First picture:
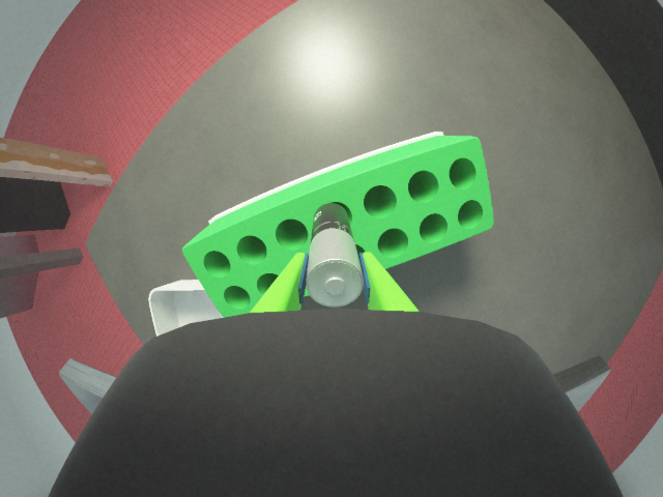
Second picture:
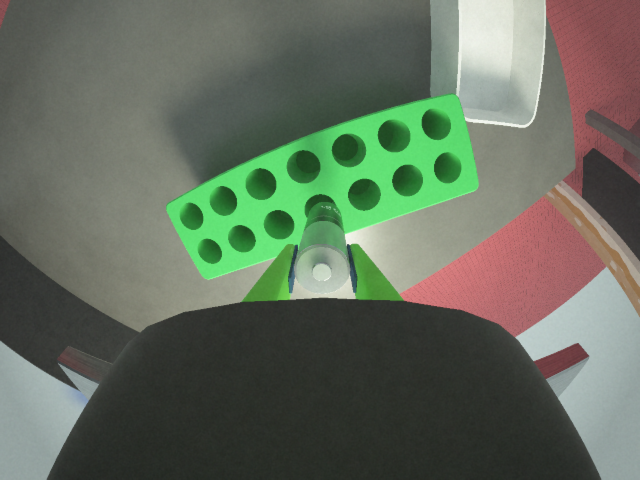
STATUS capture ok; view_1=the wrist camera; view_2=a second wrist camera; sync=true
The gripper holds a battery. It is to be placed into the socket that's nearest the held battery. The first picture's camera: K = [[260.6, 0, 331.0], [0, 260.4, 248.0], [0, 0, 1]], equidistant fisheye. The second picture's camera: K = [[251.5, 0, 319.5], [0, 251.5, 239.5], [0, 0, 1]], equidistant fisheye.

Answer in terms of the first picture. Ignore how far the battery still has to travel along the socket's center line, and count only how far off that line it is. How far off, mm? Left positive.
3 mm
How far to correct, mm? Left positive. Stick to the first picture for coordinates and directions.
-3 mm
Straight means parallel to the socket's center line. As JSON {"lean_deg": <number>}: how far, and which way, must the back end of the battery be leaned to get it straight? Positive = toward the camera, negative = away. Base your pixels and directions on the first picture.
{"lean_deg": 2}
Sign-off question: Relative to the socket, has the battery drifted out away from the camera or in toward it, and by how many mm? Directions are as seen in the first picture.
In toward the camera, 2 mm
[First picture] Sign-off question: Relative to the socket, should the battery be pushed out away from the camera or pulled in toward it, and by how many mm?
Out away from the camera, 2 mm
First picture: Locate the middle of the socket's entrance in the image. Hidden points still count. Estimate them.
(335, 218)
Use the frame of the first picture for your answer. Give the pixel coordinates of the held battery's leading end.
(330, 219)
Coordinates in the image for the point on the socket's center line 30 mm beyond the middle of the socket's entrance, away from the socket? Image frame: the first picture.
(337, 234)
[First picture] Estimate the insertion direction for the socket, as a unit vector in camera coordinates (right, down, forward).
[-0.03, -0.40, 0.92]
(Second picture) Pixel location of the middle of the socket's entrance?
(320, 210)
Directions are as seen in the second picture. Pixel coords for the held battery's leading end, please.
(324, 218)
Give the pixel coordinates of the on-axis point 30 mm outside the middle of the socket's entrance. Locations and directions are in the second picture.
(318, 225)
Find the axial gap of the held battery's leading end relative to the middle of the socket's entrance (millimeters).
10 mm
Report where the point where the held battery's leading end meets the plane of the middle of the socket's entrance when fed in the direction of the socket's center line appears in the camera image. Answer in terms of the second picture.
(325, 213)
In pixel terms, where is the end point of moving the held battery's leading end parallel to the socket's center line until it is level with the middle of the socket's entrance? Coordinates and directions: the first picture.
(330, 215)
